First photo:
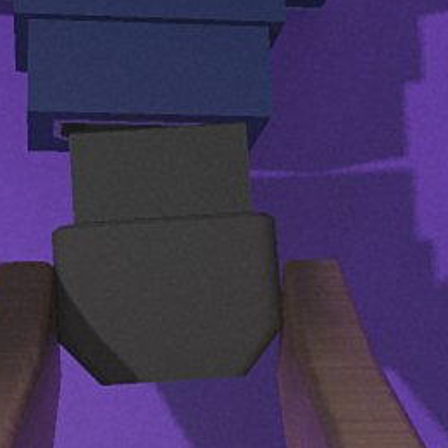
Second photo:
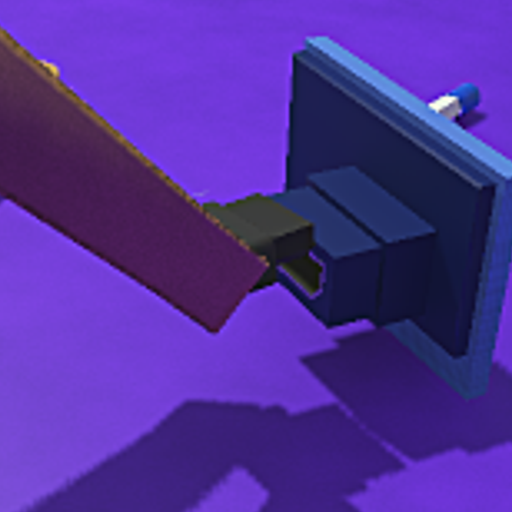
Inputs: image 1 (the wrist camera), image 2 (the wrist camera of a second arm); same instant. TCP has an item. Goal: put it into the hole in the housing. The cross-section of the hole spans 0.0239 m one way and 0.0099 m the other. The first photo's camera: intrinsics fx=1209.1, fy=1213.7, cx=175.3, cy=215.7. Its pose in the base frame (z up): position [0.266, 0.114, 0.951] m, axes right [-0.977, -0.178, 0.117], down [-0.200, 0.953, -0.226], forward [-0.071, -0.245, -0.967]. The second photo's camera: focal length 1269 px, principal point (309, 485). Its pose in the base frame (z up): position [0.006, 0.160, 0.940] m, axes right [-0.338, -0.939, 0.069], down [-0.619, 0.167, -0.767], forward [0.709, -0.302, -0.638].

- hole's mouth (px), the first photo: (144, 134)
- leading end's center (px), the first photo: (157, 134)
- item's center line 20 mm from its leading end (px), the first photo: (167, 283)
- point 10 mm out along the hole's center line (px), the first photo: (144, 202)
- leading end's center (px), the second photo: (288, 225)
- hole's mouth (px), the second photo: (295, 261)
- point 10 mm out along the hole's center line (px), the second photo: (259, 270)
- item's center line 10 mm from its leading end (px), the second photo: (252, 237)
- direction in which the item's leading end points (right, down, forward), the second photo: [0.82, -0.39, 0.41]
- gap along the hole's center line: 3.2 mm
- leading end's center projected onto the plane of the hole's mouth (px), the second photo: (299, 222)
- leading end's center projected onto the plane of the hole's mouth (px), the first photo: (157, 110)

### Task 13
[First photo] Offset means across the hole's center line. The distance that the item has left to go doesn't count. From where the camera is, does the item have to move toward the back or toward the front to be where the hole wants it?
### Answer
back

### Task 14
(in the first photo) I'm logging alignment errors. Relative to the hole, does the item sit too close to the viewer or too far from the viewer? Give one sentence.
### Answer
It sits too close to the viewer.

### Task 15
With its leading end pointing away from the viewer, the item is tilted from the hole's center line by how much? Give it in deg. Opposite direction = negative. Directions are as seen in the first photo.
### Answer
-6

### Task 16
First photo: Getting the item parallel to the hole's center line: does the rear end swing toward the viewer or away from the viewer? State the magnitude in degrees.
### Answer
toward, 6 deg

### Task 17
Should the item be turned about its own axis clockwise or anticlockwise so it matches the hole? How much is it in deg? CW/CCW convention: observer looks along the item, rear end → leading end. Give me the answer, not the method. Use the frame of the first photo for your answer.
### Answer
clockwise, 6 deg

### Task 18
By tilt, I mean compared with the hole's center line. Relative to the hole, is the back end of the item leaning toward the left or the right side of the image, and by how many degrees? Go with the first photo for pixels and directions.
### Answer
Toward the right side, 3 degrees

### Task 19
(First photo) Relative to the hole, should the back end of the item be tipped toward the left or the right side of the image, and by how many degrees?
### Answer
Toward the left side, 3 degrees

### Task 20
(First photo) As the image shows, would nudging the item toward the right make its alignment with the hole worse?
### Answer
Yes

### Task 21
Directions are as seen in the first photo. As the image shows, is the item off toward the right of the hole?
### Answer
Yes
